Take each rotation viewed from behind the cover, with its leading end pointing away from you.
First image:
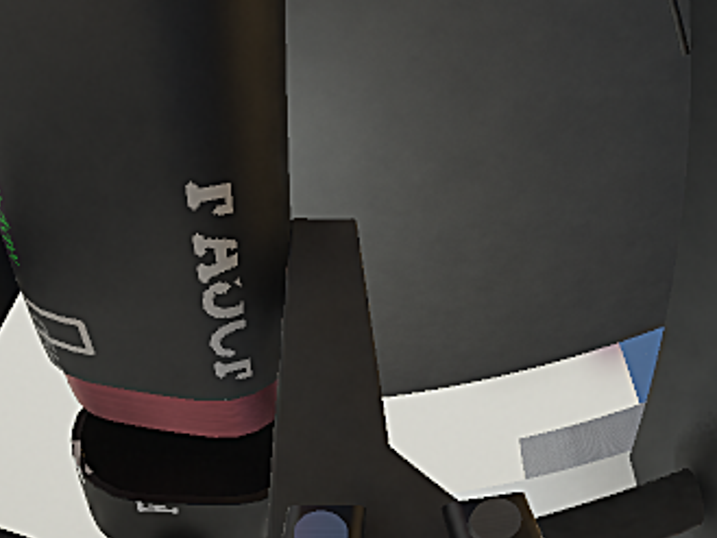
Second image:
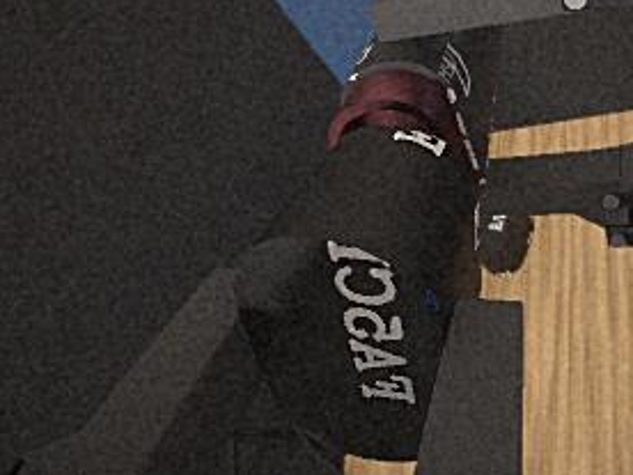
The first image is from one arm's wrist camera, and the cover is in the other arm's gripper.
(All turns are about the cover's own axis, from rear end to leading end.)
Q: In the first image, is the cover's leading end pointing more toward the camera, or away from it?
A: toward
